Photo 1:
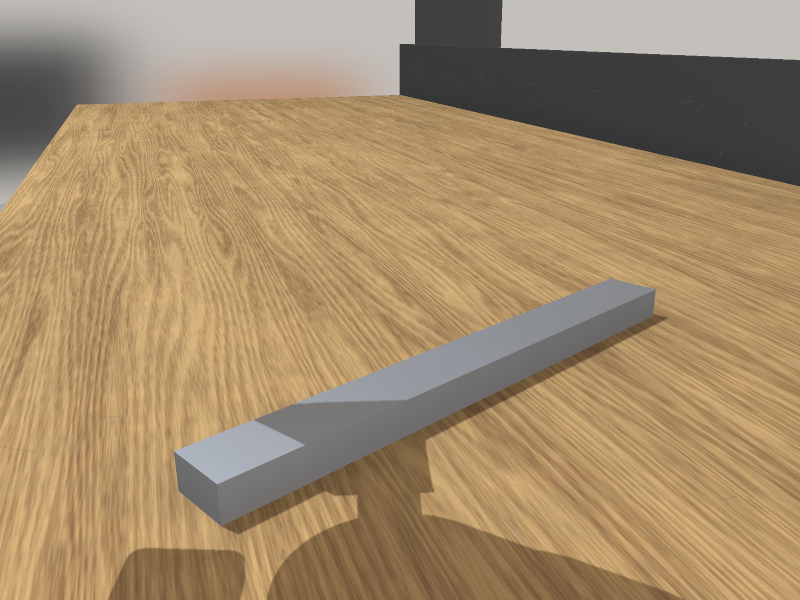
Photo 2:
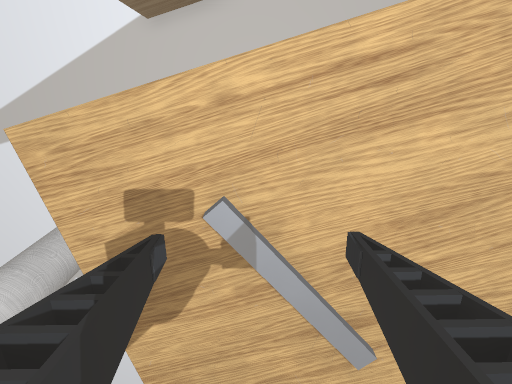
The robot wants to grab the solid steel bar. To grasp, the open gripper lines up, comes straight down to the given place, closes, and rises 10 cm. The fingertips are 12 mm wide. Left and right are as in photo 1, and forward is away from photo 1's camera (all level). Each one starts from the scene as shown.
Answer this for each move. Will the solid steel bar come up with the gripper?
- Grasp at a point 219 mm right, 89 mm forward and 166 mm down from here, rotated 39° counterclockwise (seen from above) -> No.
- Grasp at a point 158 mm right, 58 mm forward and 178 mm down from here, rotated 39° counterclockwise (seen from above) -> Yes.
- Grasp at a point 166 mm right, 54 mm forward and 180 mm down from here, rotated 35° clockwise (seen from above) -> No.
